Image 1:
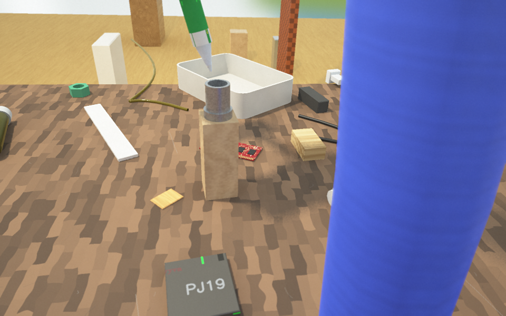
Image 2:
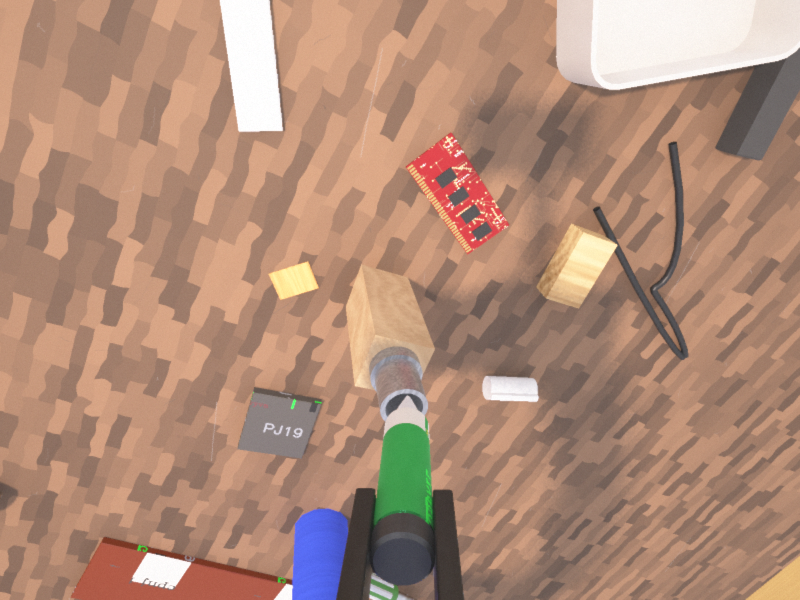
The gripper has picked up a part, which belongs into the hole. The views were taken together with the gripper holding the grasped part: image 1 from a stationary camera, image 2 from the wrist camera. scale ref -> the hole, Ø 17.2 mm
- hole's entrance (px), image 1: (217, 83)
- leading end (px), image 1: (211, 71)
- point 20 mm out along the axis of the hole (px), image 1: (217, 60)
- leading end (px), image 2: (407, 397)
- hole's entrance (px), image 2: (404, 408)
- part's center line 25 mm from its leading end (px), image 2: (406, 428)
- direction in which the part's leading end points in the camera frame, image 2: [0.03, -0.28, 0.96]
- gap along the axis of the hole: 7 mm
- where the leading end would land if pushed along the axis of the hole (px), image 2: (405, 387)
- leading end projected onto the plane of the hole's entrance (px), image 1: (211, 79)

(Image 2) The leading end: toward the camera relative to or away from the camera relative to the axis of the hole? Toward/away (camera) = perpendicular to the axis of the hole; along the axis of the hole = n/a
toward

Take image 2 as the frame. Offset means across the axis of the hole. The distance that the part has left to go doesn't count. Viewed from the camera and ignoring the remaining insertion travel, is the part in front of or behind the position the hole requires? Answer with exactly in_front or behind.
in_front

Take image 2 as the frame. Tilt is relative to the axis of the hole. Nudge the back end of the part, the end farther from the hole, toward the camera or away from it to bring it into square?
Away from it

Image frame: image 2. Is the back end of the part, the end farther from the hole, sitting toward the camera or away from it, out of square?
Toward the camera

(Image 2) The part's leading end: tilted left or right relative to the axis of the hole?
right

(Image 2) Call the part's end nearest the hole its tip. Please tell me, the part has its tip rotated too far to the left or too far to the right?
Too far to the right.

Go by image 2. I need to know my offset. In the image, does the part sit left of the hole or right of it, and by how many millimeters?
Right of it, 3 mm

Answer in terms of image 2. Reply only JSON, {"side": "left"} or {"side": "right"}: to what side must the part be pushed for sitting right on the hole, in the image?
{"side": "left"}
